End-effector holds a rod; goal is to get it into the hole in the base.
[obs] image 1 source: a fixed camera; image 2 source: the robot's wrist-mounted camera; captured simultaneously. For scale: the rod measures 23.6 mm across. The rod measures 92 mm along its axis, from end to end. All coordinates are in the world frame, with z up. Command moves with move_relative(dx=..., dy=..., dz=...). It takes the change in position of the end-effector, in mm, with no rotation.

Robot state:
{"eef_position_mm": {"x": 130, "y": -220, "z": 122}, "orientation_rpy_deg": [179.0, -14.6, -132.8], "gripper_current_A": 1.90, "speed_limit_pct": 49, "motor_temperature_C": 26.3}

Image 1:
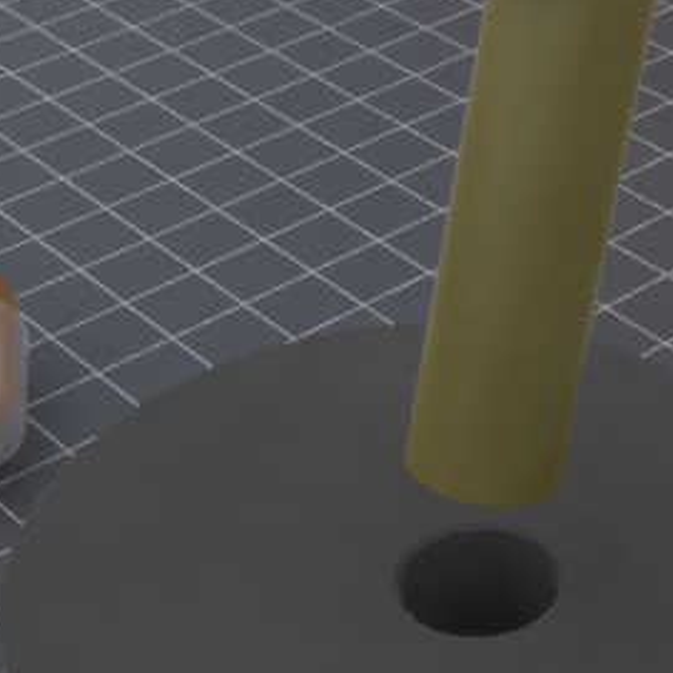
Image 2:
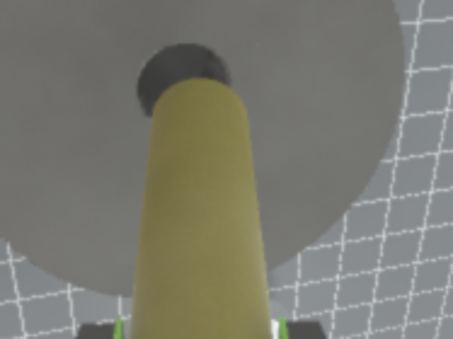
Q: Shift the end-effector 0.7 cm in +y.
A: move_relative(dx=0, dy=7, dz=0)
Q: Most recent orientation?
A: [179.0, -14.6, -132.8]
